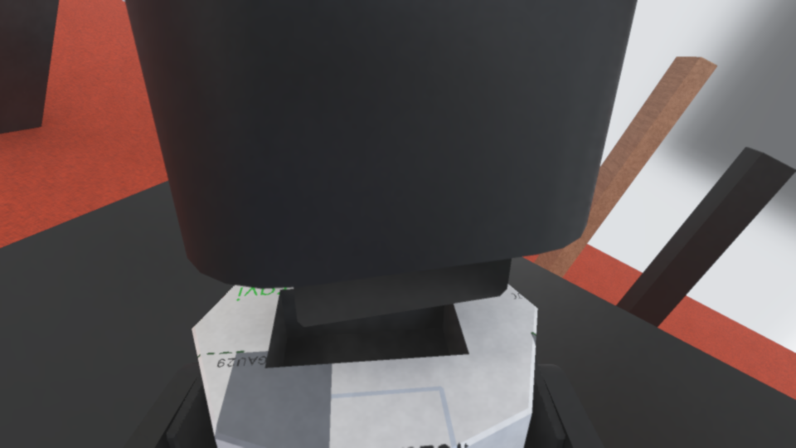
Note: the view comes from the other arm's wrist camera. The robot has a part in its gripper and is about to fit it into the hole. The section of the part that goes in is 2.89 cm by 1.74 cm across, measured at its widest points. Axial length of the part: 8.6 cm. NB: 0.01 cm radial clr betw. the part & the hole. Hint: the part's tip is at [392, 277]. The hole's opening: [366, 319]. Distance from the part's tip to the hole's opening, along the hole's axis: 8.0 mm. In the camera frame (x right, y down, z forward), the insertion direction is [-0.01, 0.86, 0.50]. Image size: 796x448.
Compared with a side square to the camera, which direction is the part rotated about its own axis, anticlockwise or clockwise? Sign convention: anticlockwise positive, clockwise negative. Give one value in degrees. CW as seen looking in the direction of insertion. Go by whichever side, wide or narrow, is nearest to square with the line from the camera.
+14
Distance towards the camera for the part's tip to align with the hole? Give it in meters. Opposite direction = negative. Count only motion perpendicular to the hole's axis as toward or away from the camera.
0.000
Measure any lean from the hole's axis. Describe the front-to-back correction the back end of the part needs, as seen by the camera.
Leaning toward the camera
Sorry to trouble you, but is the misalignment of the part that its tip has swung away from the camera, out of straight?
No
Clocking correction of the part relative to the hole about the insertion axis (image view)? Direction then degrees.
CW 9 deg
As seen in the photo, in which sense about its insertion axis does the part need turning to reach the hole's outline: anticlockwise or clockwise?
clockwise
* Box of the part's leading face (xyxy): [296, 240, 500, 327]
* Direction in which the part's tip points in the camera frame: [-0.01, 0.88, 0.47]
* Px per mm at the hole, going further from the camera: 4.3
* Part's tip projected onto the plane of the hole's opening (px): [392, 317]
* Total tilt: 2°
